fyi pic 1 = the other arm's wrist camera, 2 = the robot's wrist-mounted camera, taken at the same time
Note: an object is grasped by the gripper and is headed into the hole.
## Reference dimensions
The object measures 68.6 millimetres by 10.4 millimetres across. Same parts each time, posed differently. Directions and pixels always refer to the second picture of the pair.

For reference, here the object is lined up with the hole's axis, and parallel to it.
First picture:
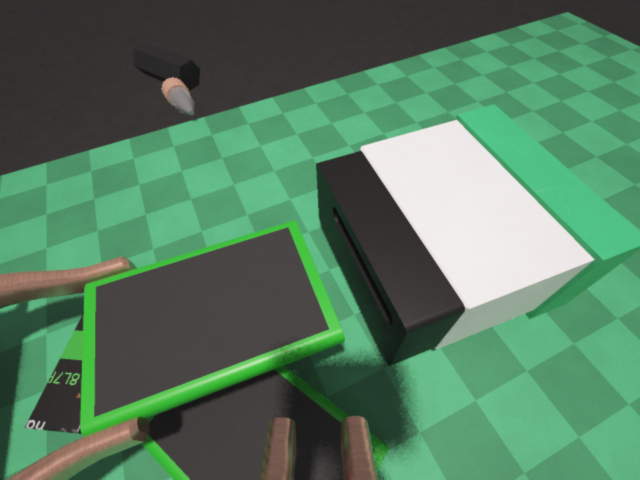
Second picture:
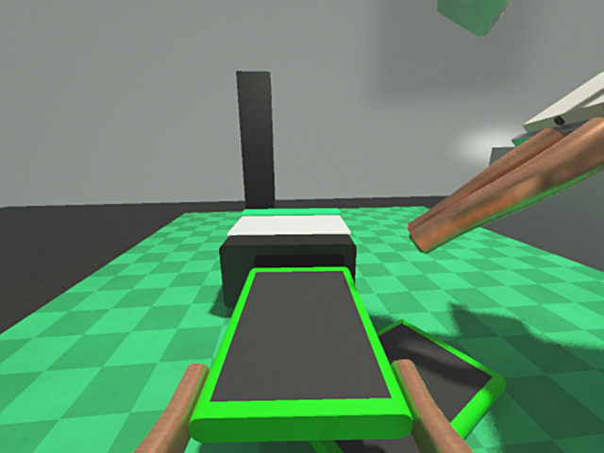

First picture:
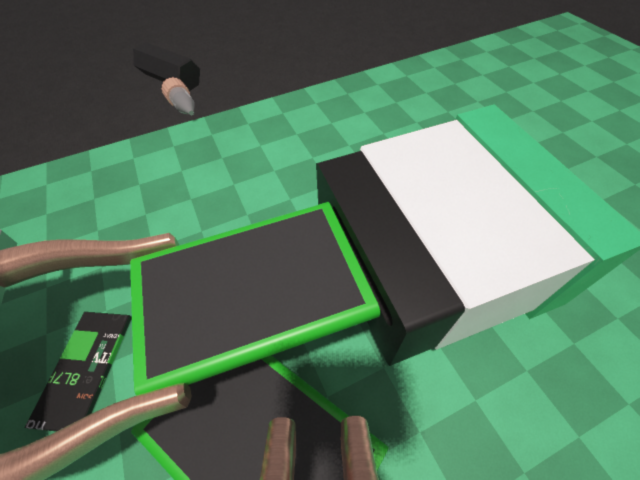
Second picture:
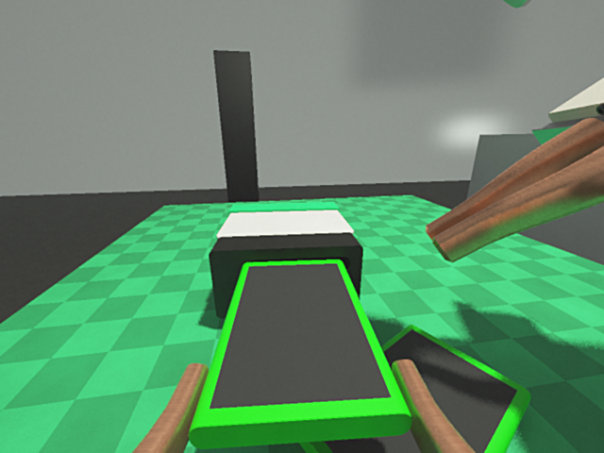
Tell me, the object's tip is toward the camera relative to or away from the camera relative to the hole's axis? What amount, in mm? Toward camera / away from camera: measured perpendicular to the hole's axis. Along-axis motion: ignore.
Toward, 0.8 mm
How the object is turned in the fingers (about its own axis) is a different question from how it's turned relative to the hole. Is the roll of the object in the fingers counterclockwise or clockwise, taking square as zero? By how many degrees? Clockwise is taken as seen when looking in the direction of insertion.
0°
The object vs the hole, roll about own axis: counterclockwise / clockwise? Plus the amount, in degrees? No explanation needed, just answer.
0°
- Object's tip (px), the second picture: [293, 267]
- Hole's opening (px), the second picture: [300, 266]
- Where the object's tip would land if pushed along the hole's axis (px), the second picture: [293, 266]
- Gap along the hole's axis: 2.1 mm
